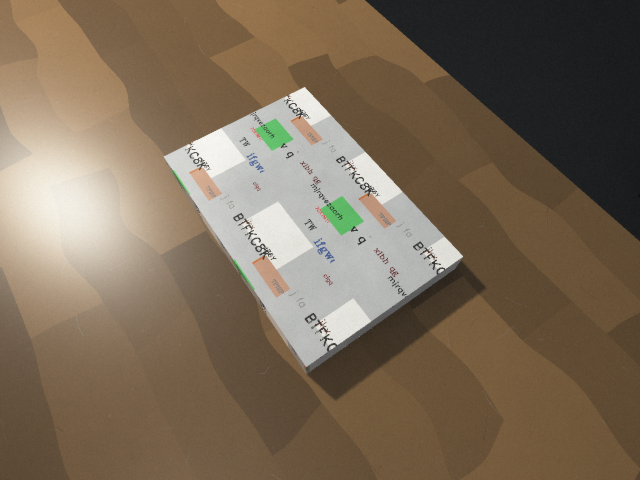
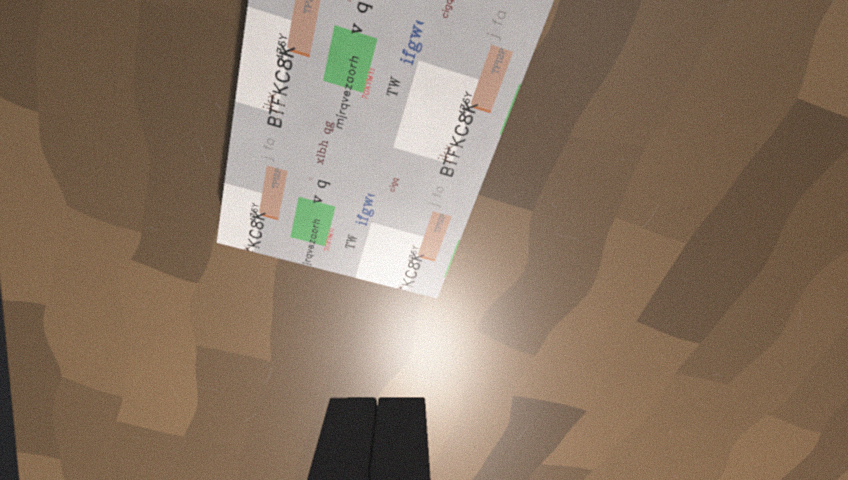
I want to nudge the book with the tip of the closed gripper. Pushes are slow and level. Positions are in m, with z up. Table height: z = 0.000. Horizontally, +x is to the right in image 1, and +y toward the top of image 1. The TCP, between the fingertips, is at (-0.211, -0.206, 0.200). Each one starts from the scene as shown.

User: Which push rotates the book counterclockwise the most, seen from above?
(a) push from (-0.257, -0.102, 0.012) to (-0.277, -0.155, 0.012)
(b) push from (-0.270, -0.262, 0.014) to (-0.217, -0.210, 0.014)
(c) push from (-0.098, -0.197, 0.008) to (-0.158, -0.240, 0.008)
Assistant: (a)

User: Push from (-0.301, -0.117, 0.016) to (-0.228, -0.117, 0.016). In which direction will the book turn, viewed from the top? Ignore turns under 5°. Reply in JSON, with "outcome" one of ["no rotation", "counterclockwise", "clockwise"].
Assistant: {"outcome": "clockwise"}

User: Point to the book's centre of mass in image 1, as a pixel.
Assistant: (305, 211)
